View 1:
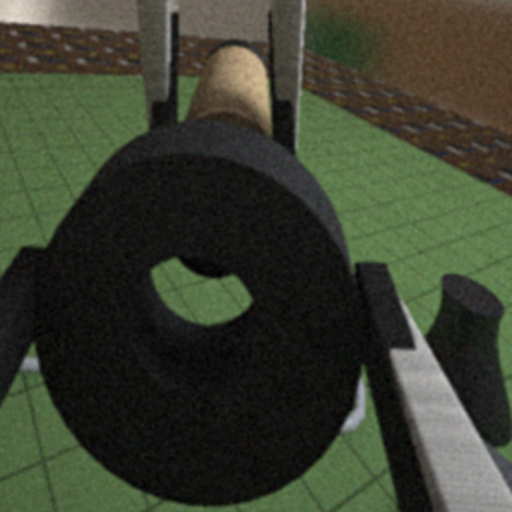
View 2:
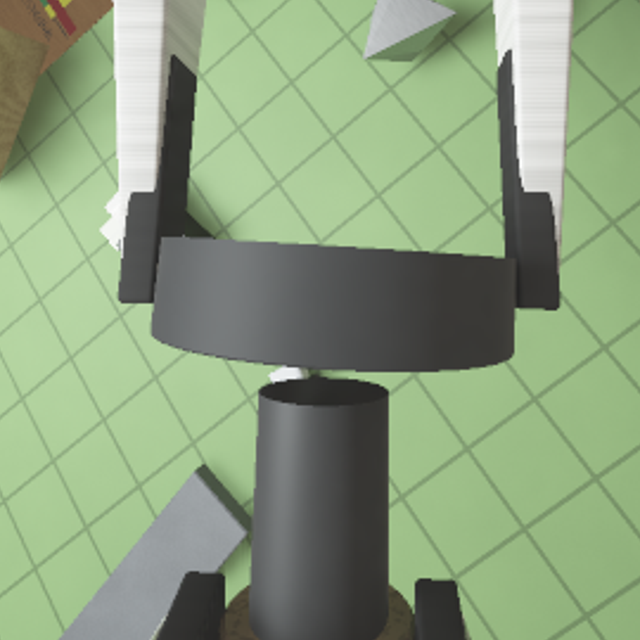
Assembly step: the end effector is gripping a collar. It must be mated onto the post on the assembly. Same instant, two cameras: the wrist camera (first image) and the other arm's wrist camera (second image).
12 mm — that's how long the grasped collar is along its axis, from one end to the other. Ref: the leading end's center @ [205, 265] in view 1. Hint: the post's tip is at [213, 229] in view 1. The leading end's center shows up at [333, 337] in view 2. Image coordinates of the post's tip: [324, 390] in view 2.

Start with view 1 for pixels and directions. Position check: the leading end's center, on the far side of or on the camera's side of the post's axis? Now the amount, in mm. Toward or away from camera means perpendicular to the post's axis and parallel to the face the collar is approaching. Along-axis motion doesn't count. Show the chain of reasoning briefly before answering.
View 1: leading end at [205, 265], post at [213, 229]
View 2: leading end at [333, 337], post at [324, 390]
Let g be the gap along the axis, d the offset away from view 1's camera, and s the offset to the right in view 1
s ≈ -0.7 mm
In view 1 it looks 5.2 mm out along the axis: 0.53 g + 0.85 d = 5.2
In view 2 it looks 6.9 mm out along the axis: 0.98 g + 0.2 d + 0.05 s = 6.9
Solving: g = 6.7 mm, d = 2.0 mm
Final answer: Far side, 2.0 mm

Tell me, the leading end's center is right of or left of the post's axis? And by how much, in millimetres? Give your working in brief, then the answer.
Leading end at [205, 265], post at [213, 229]
Gap along the axis ≈ 6.7 mm
Pushed straight on, it lands at [208, 239]
Its miss has a component of 3.5 px left
Scale that way ≈ 5.3 px/mm
Offset = 3.5 / 5.3 = 0.7 mm
Final answer: Left, 0.7 mm

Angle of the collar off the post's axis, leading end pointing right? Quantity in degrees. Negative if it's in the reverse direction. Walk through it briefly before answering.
Leading end at [205, 265]
10 mm back along its center line: [195, 312]
If it were straight, that would be at [198, 312]
The difference has a component of 2.9 px left
At about 6.53 px/mm, that's 2.9 / 6.53 = 0.4 mm
Its back end leans asin(0.4 / 10) = 2° that way, so its leading end points right
Final answer: 2
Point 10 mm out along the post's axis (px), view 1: [208, 268]
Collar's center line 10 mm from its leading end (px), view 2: [337, 265]
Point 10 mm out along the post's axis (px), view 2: [325, 314]
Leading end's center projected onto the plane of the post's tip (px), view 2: [332, 387]

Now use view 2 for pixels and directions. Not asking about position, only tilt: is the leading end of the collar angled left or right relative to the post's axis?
Left

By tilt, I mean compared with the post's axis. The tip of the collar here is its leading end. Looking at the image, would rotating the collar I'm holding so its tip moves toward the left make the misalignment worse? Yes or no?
Yes
